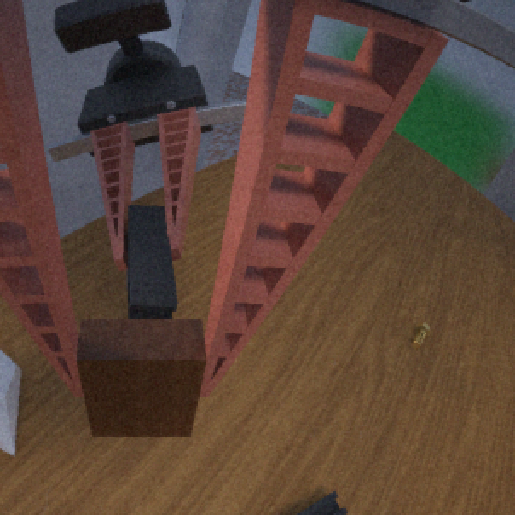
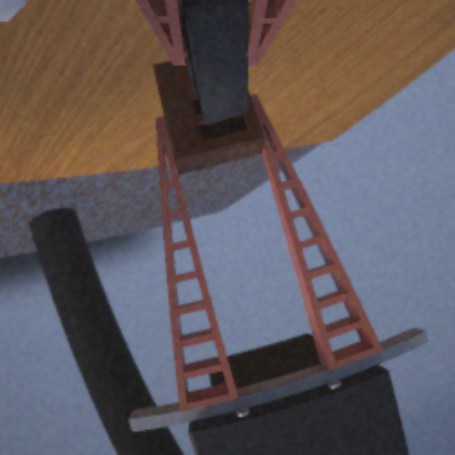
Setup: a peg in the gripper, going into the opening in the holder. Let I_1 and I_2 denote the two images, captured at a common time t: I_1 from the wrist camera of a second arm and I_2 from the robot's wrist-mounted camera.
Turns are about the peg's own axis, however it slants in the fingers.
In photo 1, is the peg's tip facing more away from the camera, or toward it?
Toward
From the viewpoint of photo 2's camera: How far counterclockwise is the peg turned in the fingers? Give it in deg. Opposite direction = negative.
19
